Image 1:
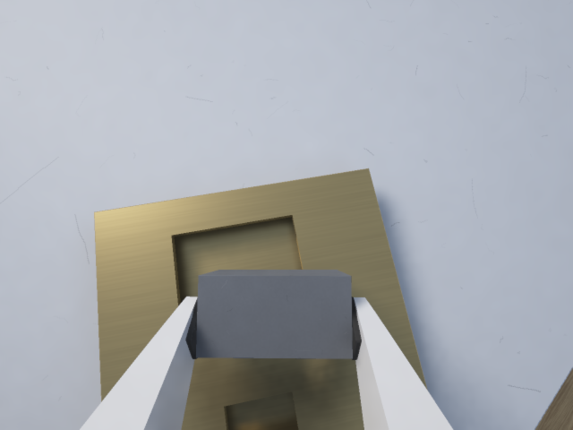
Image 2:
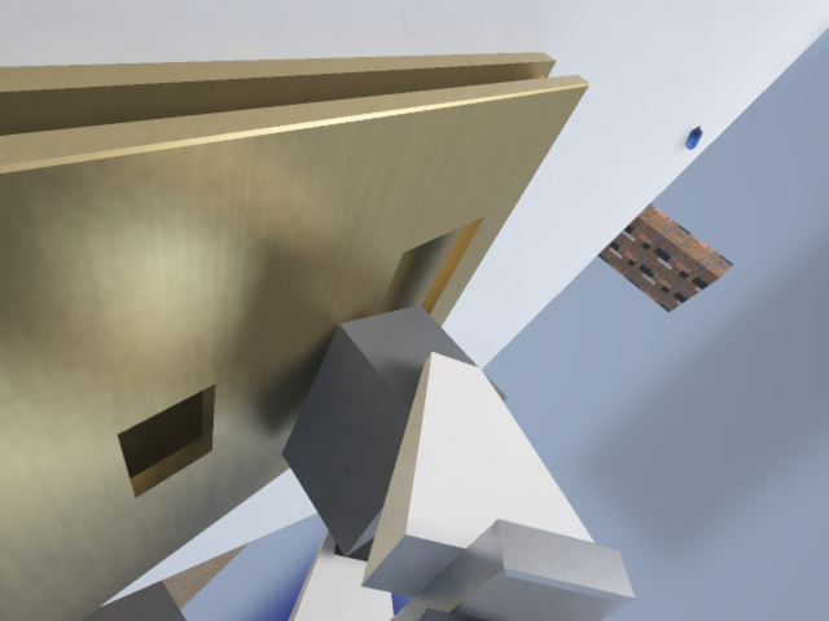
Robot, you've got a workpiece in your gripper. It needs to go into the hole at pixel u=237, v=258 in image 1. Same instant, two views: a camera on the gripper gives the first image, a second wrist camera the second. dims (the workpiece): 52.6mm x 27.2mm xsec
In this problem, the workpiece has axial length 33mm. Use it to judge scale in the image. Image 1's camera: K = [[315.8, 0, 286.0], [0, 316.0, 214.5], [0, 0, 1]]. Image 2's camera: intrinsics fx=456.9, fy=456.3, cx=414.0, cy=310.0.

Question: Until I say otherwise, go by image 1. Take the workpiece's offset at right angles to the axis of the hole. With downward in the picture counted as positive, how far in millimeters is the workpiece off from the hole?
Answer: +18.9 mm
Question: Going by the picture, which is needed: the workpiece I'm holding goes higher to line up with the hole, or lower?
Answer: higher
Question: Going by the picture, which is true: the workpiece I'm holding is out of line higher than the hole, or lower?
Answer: lower
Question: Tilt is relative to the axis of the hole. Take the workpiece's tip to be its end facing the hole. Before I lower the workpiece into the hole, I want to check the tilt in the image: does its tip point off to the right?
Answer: Yes
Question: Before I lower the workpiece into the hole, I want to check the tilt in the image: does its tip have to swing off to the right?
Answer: No
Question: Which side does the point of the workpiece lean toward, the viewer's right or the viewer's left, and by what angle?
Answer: The viewer's right, 3°
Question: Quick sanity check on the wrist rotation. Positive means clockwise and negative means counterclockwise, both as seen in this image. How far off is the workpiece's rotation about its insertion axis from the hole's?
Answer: 10°
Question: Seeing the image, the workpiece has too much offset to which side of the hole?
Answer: The right
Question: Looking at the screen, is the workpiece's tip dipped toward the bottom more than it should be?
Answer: No
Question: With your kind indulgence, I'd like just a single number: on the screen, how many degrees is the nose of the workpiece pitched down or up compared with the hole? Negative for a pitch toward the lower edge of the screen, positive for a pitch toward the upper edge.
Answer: +8°
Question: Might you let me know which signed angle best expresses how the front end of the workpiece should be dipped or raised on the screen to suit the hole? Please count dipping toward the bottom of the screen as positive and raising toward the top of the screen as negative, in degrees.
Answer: +8°
